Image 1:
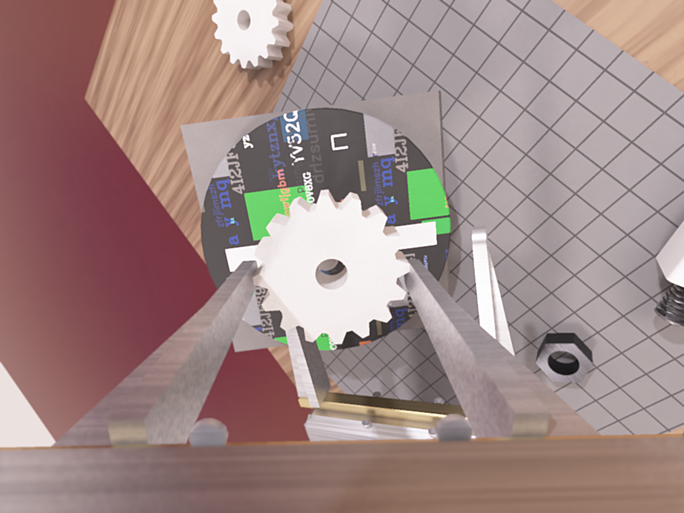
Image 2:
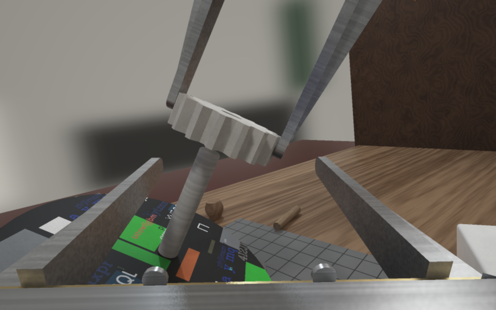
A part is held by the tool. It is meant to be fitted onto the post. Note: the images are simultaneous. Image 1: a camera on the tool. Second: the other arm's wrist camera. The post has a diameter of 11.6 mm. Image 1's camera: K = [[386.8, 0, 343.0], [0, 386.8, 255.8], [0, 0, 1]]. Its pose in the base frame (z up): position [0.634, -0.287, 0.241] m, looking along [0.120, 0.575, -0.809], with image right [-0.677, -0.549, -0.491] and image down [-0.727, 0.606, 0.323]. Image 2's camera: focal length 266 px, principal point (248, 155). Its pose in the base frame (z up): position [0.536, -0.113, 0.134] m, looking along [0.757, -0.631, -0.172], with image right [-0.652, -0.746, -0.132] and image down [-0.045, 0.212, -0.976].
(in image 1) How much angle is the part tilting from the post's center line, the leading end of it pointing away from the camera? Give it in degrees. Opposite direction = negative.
0
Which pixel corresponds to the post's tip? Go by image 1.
(324, 258)
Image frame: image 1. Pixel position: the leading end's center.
(331, 261)
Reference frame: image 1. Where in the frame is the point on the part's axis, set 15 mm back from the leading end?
(331, 273)
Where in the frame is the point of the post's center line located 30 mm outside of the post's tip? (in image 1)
(323, 284)
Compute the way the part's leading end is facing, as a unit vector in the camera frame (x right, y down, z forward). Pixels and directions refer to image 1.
[-0.03, -0.29, 0.96]
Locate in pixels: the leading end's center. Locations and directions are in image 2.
(220, 142)
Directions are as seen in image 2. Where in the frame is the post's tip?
(210, 150)
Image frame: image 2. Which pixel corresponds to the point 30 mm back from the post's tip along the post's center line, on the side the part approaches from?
(232, 98)
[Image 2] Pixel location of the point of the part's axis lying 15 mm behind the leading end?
(231, 116)
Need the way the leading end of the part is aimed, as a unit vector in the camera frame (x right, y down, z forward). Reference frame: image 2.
[-0.41, 0.90, 0.16]
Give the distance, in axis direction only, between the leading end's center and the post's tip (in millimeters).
6.3 mm
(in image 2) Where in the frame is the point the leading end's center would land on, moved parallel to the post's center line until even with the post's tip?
(215, 152)
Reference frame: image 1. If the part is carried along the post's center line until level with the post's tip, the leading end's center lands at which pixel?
(331, 256)
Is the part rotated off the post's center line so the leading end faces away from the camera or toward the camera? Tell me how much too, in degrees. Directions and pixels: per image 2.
0 degrees
